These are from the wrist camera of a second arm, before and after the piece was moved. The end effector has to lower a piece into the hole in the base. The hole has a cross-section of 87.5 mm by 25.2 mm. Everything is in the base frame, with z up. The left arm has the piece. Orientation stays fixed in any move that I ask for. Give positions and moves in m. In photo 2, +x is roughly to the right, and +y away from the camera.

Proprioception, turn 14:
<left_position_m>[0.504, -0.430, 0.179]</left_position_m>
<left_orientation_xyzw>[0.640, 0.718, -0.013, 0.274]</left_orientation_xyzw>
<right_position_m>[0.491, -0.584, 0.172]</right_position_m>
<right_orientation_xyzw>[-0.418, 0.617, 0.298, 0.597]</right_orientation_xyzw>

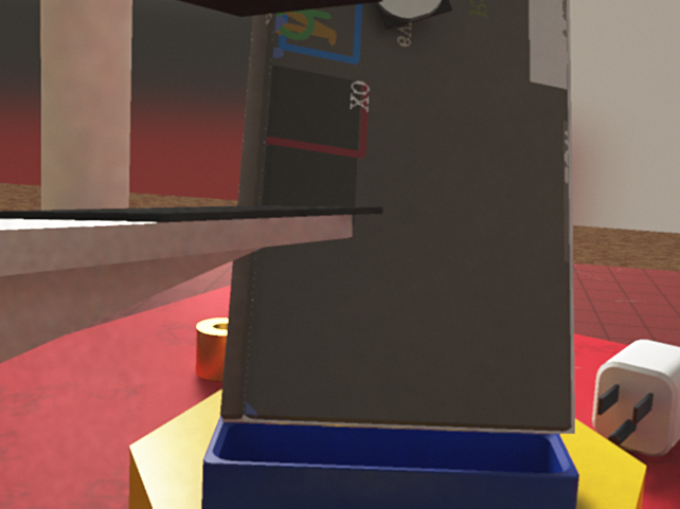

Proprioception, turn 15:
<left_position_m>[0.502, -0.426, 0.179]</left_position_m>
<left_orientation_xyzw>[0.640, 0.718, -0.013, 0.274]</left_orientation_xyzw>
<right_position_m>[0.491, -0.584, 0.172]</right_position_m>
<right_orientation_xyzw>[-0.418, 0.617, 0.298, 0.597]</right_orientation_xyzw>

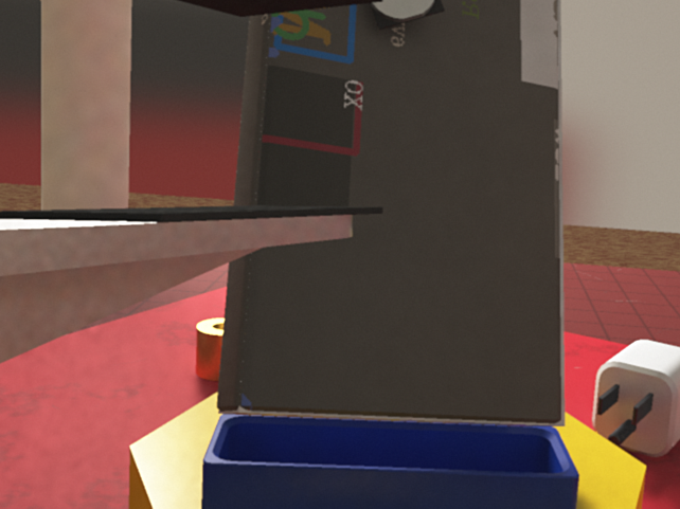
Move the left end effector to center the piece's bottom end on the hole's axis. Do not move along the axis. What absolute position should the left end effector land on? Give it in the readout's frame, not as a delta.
[0.502, -0.412, 0.179]

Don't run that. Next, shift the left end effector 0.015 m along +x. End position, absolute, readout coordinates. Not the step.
[0.517, -0.426, 0.179]

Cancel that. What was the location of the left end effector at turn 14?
[0.504, -0.430, 0.179]
